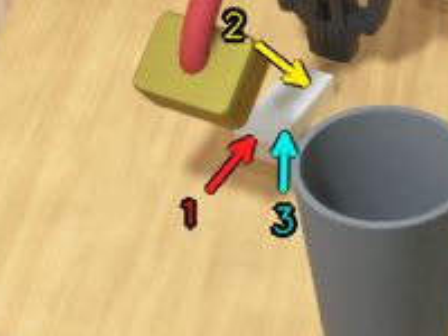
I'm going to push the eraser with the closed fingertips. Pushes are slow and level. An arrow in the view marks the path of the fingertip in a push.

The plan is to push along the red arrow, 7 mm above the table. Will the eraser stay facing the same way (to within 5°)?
Yes.
